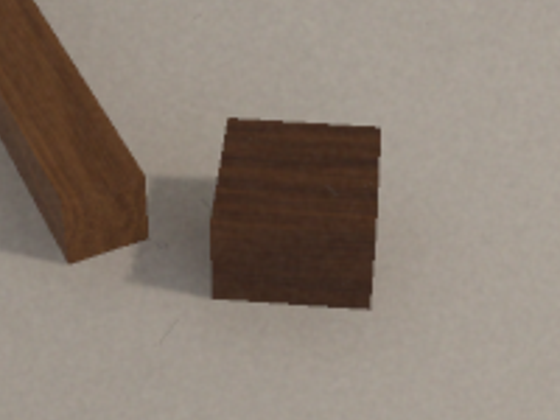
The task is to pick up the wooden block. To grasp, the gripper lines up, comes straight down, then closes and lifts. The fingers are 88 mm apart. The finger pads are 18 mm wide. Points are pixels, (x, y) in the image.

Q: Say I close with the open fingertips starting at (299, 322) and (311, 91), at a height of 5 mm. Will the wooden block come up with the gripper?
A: Yes.
